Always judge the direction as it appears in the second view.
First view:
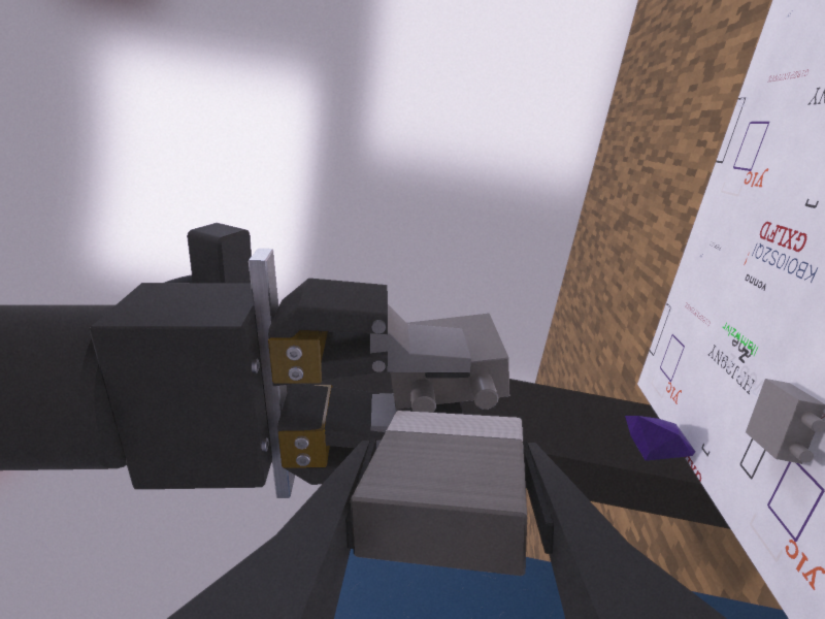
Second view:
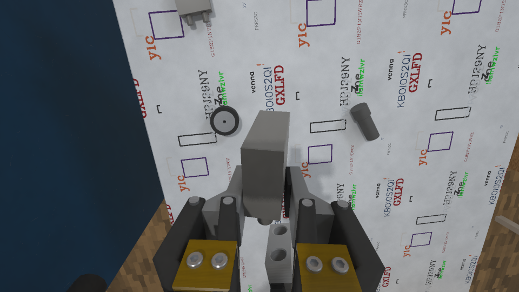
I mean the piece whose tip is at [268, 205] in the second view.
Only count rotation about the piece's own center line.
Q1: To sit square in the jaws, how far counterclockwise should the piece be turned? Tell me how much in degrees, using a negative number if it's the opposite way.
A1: 7.5
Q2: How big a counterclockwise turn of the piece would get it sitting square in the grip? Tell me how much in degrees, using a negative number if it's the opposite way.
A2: 7.5
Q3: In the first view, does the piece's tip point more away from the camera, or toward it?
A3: Toward
